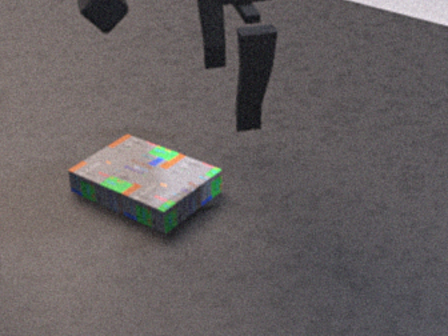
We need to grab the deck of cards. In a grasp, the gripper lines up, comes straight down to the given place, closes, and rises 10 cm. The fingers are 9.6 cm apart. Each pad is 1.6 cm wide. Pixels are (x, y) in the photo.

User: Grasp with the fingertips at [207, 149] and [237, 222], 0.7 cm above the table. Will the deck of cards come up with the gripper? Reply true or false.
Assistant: false
